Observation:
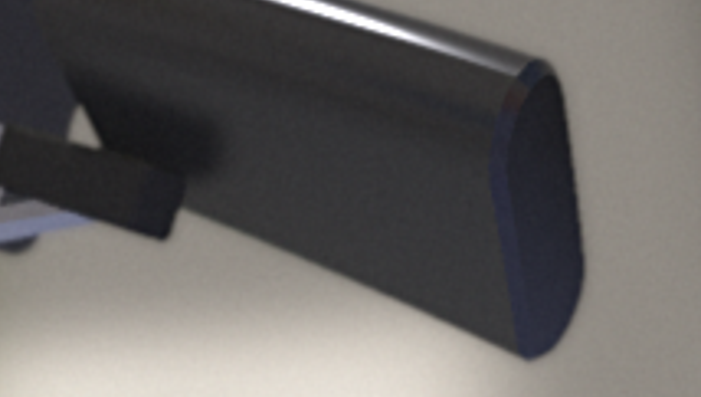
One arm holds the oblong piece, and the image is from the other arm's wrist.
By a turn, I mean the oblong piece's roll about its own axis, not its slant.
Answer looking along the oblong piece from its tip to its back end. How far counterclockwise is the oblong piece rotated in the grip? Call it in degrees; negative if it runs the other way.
-31.5
